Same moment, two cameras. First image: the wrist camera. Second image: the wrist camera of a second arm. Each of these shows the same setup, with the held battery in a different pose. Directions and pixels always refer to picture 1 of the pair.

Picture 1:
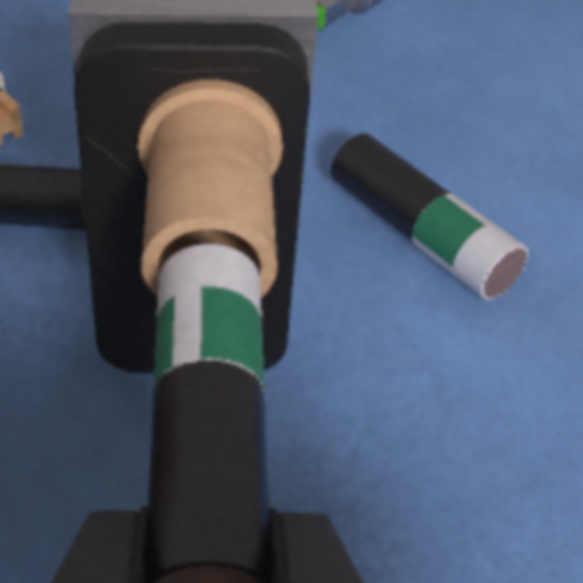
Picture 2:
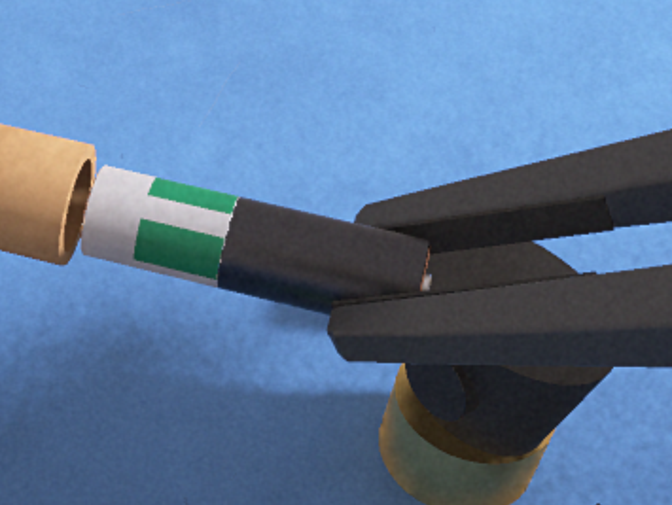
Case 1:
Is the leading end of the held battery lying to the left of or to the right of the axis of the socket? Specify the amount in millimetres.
0 mm

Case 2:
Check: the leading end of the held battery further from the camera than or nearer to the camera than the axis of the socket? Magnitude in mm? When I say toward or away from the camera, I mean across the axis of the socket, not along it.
0 mm

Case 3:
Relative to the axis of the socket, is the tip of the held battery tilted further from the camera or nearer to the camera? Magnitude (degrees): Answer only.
Nearer, 0.2 degrees
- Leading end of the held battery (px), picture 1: [209, 279]
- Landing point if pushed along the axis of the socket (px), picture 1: [209, 268]
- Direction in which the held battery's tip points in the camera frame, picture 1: [0.00, -0.68, 0.73]

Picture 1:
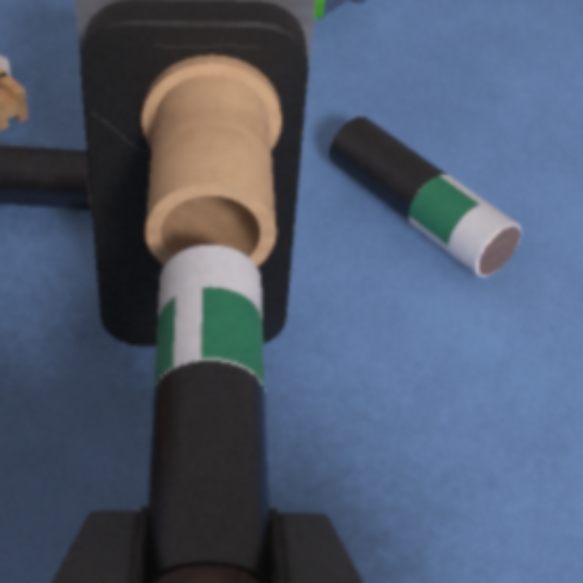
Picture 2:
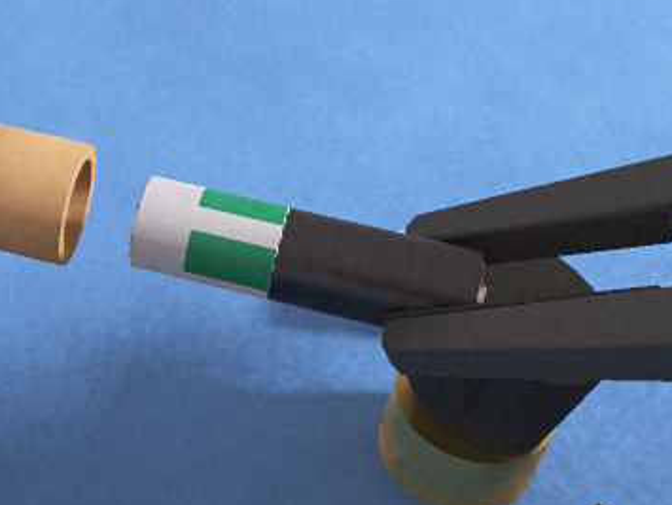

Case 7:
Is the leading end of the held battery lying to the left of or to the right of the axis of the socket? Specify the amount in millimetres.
0 mm

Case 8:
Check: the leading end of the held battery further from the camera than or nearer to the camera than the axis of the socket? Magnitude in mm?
0 mm

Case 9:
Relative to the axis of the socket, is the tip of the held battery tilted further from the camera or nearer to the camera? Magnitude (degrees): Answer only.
0.0 degrees
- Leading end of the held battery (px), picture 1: [210, 280]
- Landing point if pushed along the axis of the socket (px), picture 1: [210, 234]
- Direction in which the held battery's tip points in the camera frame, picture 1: [0.01, -0.68, 0.73]

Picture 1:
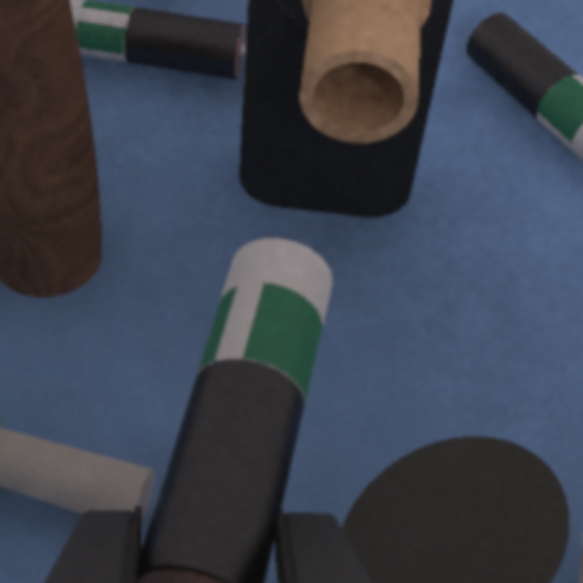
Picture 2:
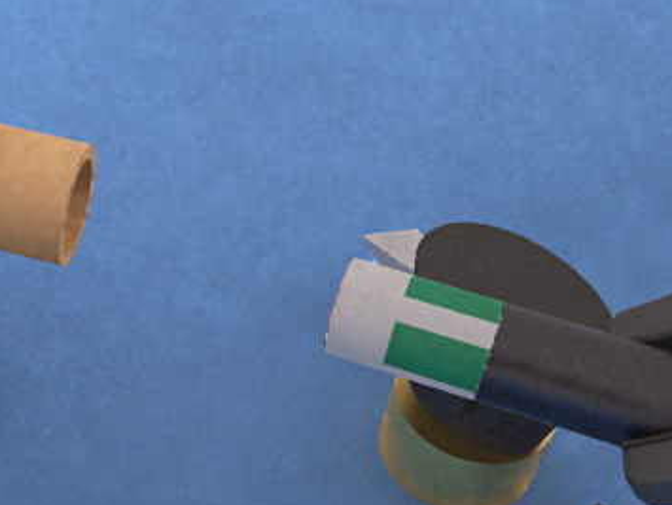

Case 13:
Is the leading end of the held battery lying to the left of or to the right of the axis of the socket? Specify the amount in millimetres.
Left, 9 mm

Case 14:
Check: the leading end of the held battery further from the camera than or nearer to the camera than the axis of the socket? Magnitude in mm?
Nearer, 2 mm

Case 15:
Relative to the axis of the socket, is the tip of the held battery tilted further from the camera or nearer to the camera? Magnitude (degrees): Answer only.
Further, 1.0 degrees
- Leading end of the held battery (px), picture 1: [282, 272]
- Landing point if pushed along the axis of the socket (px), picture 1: [307, 85]
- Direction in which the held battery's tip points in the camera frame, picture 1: [0.24, -0.71, 0.66]
